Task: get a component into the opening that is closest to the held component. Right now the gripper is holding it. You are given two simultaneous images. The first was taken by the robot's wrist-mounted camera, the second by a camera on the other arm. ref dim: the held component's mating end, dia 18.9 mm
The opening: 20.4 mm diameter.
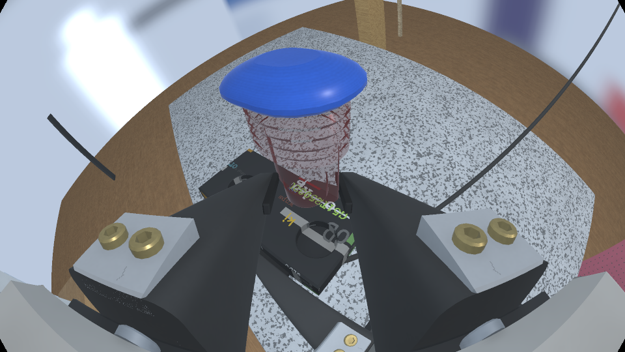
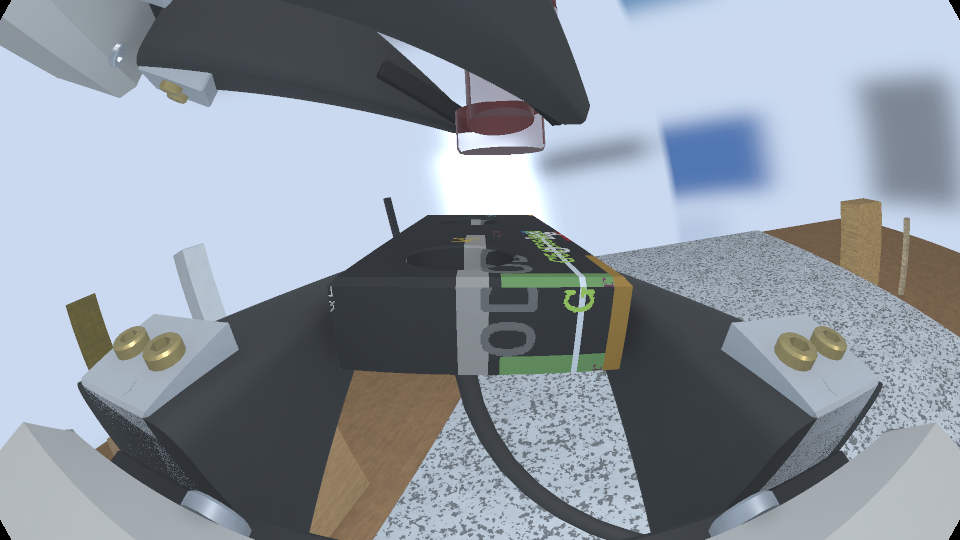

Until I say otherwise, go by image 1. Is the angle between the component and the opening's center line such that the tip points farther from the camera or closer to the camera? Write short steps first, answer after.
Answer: If it were straight, the component would be seen about 39° from end-on
It's seen about 38° from end-on
Its back end leans 39 - 38 = 1° closer to the camera, so its tip points farther from the camera
=> Farther

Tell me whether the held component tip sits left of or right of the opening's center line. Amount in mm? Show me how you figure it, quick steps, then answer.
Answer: Tip at (307, 191), opening at (316, 238)
Gap along the axis ≈ 20.4 mm
Pushed straight in, it lands at (309, 215)
Its miss has a component of 5.4 px left
Scale that way ≈ 1.99 px/mm
Offset = 5.4 / 1.99 = 2.7 mm
=> 2.7 mm left

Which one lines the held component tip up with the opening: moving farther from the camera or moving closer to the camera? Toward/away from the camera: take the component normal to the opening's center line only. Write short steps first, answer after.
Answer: Image 1: tip at (307, 191), opening at (316, 238)
Image 2: tip at (501, 151), opening at (459, 255)
Let g be the gap along the axis, d the offset away from image 1's camera, and s the offset to the right in image 1
s ≈ -2.7 mm
In image 1 it looks 21.1 mm out along the axis: 0.45 g + 0.89 d + 0.02 s = 21.1
In image 2 it looks 22.2 mm out along the axis: 0.98 g + 0.13 d - 0.17 s = 22.2
Solving: g = 20.4 mm, d = 13.5 mm
=> Closer

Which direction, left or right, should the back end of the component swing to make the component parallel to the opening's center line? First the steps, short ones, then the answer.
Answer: Tip at (307, 191)
50 mm back along its center line: (290, 86)
If it were straight, that would be at (298, 84)
The difference has a component of 7.3 px left
At about 3.39 px/mm, that's 7.3 / 3.39 = 2.2 mm
Its back end leans asin(2.2 / 50) = 3° that way, so its tip points right
=> Right

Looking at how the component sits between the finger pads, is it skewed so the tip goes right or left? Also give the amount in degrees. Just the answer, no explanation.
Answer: 5° right
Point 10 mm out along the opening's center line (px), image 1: (316, 228)
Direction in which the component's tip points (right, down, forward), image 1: [0.08, 0.66, 0.75]
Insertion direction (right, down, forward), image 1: [0.04, 0.68, 0.73]
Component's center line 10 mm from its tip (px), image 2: (499, 106)
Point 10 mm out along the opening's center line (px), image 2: (459, 202)
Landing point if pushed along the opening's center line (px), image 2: (500, 244)

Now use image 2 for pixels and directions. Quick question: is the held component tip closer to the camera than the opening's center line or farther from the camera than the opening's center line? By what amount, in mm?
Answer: 10.9 mm farther
